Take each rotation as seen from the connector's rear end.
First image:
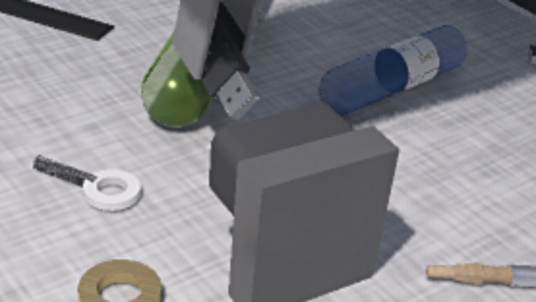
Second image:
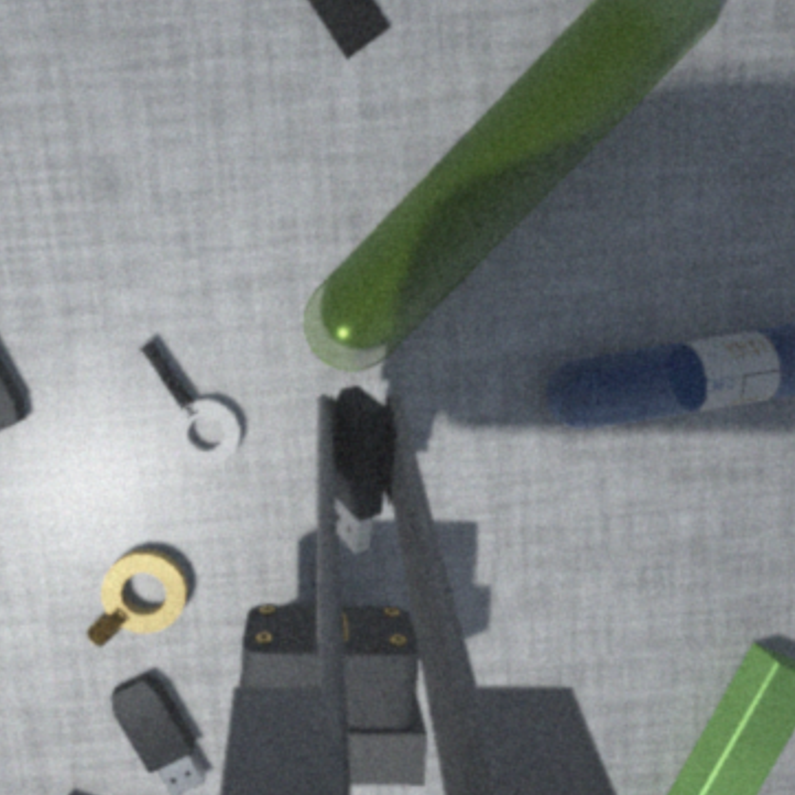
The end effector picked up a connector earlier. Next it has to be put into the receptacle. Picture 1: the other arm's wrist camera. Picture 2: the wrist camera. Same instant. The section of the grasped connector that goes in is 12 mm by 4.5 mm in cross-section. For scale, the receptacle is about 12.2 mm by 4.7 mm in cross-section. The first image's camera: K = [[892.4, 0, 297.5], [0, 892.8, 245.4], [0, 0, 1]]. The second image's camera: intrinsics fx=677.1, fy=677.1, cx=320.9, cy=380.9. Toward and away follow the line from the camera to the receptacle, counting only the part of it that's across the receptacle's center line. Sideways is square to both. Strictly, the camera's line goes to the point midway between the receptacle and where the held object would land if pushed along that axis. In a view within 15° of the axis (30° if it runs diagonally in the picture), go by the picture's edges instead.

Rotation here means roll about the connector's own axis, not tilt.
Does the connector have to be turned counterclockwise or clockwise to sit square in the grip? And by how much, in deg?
Clockwise, 29°
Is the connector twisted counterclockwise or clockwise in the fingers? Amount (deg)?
Counterclockwise, 29°
